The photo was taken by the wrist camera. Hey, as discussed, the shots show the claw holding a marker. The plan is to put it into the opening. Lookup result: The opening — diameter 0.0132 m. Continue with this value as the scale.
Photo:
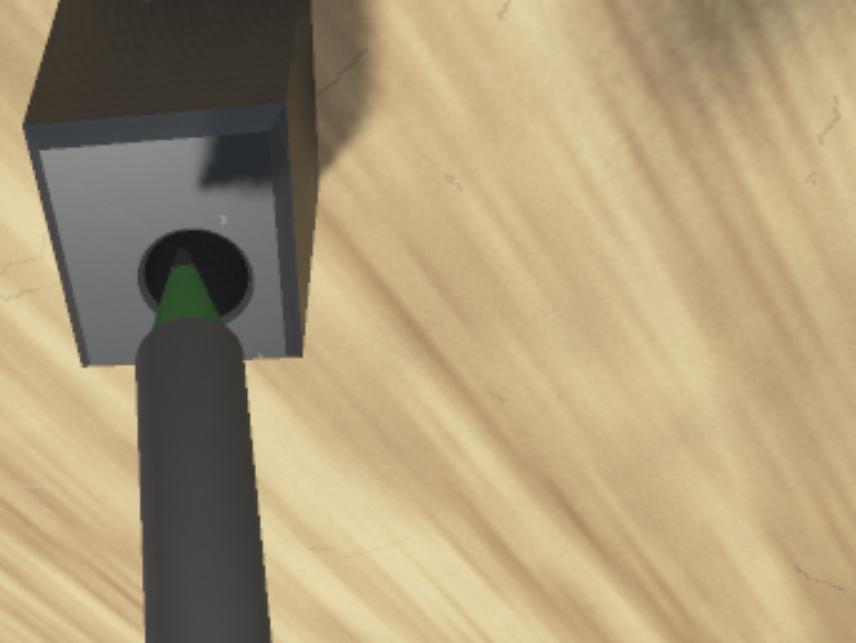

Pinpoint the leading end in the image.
(182, 252)

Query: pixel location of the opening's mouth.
(195, 281)

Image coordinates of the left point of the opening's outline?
(143, 271)

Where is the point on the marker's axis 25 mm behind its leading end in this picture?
(192, 404)

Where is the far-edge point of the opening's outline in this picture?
(188, 323)

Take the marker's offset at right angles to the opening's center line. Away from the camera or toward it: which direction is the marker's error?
Toward the camera.

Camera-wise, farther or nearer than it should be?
Nearer

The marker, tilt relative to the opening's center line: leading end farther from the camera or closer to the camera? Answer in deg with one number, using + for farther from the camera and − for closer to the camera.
1

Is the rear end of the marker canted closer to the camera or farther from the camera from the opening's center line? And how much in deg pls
1° closer

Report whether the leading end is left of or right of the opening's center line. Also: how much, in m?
0.0022 m left

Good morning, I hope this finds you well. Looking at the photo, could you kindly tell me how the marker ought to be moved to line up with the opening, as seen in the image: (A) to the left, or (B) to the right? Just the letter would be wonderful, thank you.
B

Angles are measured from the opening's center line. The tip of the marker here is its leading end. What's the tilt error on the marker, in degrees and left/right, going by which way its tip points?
9° left

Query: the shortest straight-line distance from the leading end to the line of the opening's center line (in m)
0.0104
